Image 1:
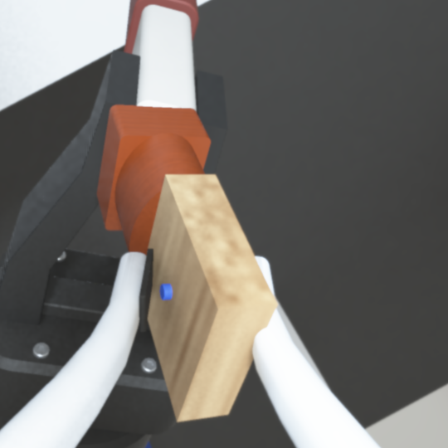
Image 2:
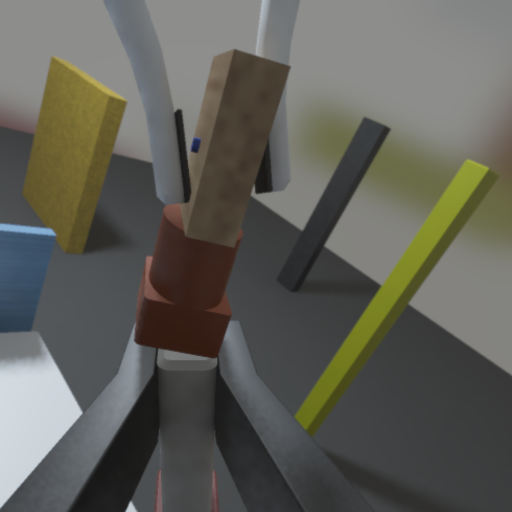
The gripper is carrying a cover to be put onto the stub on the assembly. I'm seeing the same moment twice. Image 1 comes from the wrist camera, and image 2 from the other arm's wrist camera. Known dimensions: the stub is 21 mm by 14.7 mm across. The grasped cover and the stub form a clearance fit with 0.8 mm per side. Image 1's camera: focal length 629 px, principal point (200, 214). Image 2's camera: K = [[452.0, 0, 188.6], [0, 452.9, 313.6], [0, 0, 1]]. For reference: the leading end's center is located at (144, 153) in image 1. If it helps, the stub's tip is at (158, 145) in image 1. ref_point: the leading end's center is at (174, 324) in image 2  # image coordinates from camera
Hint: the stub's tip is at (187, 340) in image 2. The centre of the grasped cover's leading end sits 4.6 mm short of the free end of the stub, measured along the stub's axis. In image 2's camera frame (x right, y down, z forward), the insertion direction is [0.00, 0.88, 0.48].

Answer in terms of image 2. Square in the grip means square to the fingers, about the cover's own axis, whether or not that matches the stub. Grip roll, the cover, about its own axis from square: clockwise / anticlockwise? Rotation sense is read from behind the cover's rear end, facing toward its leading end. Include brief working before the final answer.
Across its leading end, its midline runs from (135, 317) to (212, 332)
Square in the fingers, that would run from (136, 321) to (210, 328)
So it's rolled about 12° clockwise
Final answer: Clockwise
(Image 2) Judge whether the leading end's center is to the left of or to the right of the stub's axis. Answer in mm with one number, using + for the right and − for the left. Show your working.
Leading end at (174, 324), stub at (187, 340)
Gap along the axis ≈ 4.6 mm
Pushed straight on, it lands at (174, 340)
Its miss has a component of 12.6 px to the left
Scale that way ≈ 3.92 px/mm
Offset = 12.6 / 3.92 = 3.2 mm
Final answer: -3.2
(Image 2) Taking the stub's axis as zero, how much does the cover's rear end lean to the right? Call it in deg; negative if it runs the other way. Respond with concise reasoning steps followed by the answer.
Leading end at (174, 324)
50 mm back along its center line: (232, 112)
If it were straight, that would be at (171, 104)
The difference has a component of 61.1 px to the right
At about 5.01 px/mm, that's 61.1 / 5.01 = 12.2 mm
Its rear end leans asin(12.2 / 50) = 14° that way, so its leading end points to the left
Final answer: +14
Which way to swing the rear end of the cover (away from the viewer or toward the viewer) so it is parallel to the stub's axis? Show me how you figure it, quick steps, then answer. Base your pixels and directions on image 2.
If it were straight, the cover would be seen about 60° from end-on
It's seen about 62° from end-on
Its rear end leans 62 - 60 = 2° away from the viewer, so its leading end points toward the viewer
Final answer: Toward
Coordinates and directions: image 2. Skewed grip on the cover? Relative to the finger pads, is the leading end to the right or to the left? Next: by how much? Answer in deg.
Left, 17°
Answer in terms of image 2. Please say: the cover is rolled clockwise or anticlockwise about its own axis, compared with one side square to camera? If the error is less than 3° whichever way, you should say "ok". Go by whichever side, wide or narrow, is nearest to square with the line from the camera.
Anticlockwise
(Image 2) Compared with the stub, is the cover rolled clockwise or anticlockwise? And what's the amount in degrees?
Anticlockwise, 3°
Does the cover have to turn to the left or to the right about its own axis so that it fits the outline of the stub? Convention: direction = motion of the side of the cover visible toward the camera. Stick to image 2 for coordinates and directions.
Left
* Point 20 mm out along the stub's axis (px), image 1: (157, 199)
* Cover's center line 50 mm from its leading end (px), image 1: (207, 322)
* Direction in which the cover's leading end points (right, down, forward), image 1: [-0.28, -0.66, 0.70]
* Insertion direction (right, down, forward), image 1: [-0.04, -0.66, 0.75]
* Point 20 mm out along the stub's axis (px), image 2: (187, 267)
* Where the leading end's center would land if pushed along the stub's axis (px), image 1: (145, 142)
